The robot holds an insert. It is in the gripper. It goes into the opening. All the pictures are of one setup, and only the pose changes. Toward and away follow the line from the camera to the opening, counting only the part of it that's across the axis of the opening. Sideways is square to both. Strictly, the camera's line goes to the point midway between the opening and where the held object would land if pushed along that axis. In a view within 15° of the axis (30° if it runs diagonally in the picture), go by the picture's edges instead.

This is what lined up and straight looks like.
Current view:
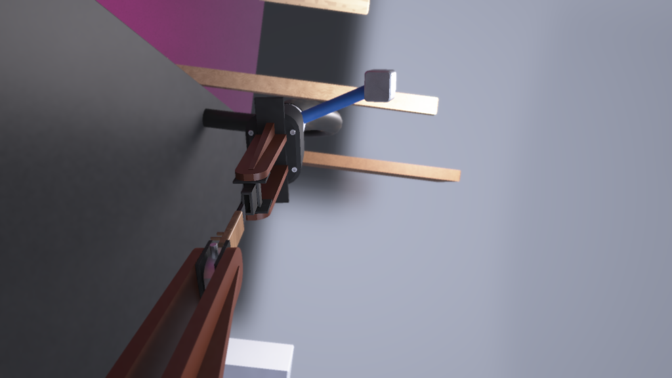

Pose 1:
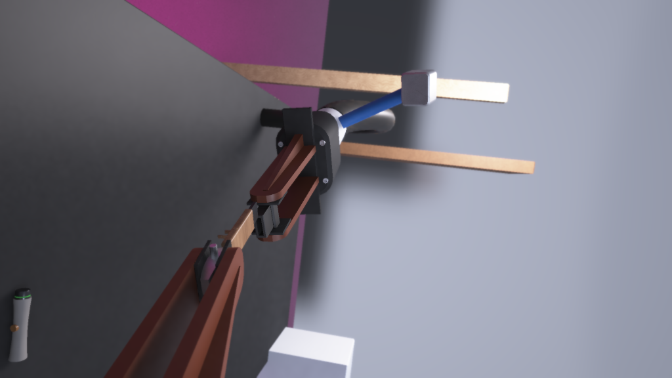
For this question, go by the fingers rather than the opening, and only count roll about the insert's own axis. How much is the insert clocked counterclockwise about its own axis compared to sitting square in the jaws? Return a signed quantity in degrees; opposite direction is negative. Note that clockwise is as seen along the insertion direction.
0
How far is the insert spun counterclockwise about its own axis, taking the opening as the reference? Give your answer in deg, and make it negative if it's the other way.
-4
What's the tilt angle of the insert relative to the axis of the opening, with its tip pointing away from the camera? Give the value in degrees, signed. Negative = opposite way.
1
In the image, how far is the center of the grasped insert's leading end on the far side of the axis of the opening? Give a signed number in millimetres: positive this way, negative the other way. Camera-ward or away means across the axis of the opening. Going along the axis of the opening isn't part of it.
-9.5

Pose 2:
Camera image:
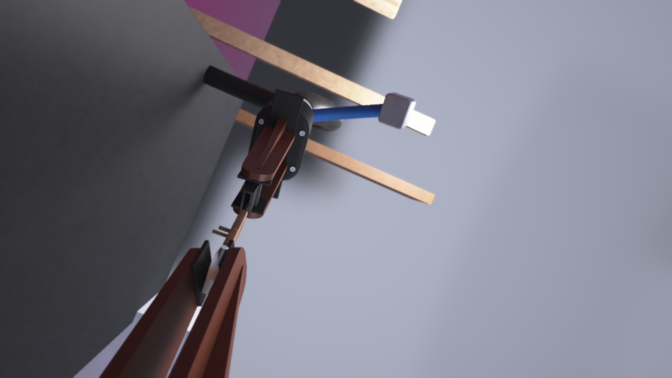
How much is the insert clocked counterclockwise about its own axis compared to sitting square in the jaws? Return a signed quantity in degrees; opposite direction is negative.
-23
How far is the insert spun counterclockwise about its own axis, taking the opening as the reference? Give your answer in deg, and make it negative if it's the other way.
-6
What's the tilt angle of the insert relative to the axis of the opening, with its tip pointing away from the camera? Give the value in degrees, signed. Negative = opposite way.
1

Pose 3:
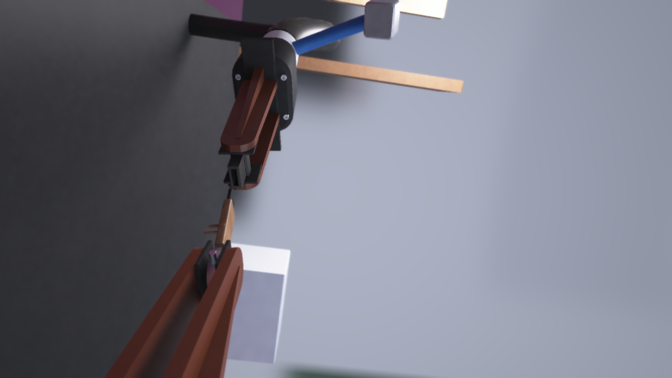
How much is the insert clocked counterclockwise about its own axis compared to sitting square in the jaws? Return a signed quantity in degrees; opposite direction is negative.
0
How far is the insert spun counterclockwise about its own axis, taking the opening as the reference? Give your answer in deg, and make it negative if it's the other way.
1
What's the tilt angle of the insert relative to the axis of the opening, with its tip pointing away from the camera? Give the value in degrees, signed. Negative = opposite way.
4
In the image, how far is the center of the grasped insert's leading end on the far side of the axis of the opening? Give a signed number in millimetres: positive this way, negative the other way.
5.5
